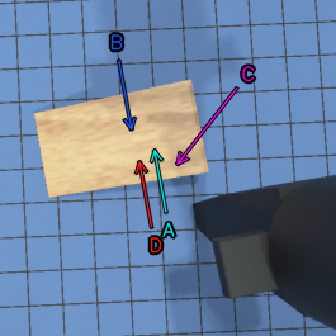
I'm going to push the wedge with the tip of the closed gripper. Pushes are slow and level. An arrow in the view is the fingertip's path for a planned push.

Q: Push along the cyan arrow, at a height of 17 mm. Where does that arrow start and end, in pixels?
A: From (165, 212) to (154, 150)

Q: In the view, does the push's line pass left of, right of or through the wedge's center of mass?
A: Right of it

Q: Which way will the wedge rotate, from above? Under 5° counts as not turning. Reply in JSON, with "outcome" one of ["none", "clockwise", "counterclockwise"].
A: {"outcome": "counterclockwise"}
